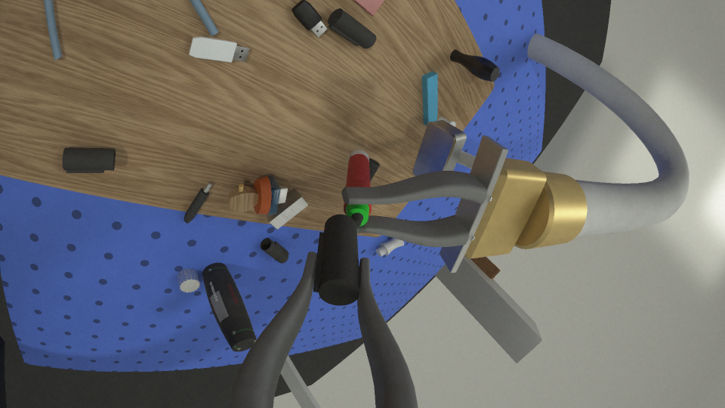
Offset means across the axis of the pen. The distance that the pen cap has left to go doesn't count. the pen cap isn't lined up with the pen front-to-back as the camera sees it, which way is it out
back, away from the camera
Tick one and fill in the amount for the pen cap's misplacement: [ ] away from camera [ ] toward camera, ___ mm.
Away from camera, 1.2 mm
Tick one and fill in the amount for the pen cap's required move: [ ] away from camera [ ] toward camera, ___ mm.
Toward camera, 1.2 mm
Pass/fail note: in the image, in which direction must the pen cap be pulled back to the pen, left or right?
Right
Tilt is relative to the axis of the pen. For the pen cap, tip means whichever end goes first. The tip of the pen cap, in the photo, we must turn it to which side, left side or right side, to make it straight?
right
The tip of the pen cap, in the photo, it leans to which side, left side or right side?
left
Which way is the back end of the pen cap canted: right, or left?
It's canted right.
